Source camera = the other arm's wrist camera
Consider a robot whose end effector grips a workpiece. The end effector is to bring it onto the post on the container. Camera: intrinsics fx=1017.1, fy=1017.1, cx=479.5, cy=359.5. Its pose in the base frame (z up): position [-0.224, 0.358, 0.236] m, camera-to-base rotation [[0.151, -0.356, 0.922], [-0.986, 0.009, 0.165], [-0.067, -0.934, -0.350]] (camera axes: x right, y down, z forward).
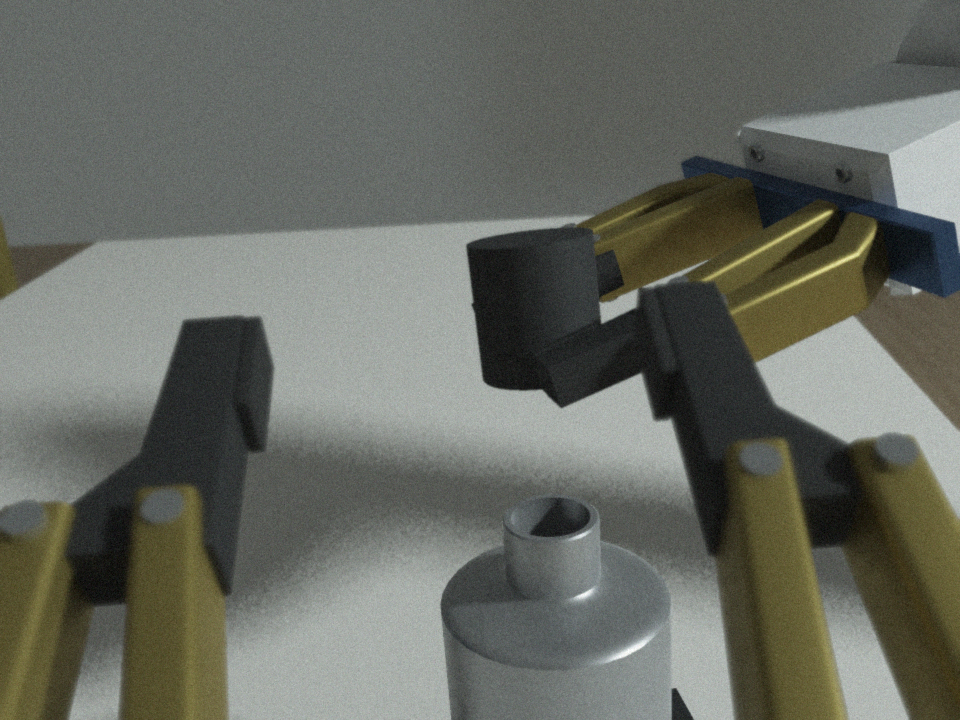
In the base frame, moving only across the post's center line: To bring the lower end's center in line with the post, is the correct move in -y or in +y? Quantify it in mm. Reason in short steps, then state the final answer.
Move right ≈ -0.1 mm, along [0.11, -0.99, 0.00]
Move away from the camera ≈ -1.3 mm, along [0.99, 0.11, 0.00]
y: -0.1 × -0.99 + -1.3 × 0.11 = 0.0 mm
Answer: 0.0 mm
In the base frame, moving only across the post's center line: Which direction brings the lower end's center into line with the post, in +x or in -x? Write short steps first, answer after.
Move right ≈ -0.1 mm, along [0.11, -0.99, 0.00]
Move away from the camera ≈ -1.3 mm, along [0.99, 0.11, 0.00]
x: -0.1 × 0.11 + -1.3 × 0.99 = -1.3 mm
Answer: -x
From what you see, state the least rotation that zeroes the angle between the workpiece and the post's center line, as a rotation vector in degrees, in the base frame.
[4, -6, 0]
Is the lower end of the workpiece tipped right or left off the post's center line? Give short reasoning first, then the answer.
Lower end at (544, 373)
30 mm back along its center line: (530, 245)
If it were straight, that would be at (537, 247)
The difference has a component of 7.8 px left
At about 4.48 px/mm, that's 7.8 / 4.48 = 1.7 mm
Its rear end leans asin(1.7 / 30) = 3° that way, so its lower end points right
Answer: right
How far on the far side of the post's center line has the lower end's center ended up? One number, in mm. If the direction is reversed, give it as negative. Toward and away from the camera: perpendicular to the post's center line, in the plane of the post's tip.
1.3
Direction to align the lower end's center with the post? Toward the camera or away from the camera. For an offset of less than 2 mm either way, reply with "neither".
neither
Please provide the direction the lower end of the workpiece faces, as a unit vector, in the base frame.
[-0.11, -0.07, -0.99]
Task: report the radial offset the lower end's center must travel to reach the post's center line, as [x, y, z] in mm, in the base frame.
[-1.3, -0.1, 0.0]
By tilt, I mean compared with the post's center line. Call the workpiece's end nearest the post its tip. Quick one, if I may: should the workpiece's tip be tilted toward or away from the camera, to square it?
Away
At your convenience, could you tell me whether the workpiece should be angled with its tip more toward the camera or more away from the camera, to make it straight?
Away
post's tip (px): (550, 516)
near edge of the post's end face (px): (551, 540)
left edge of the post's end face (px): (504, 518)
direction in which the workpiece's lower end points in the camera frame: [0.12, 0.96, 0.24]
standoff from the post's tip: 37.0 mm
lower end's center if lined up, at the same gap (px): (543, 375)
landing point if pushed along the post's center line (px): (550, 513)
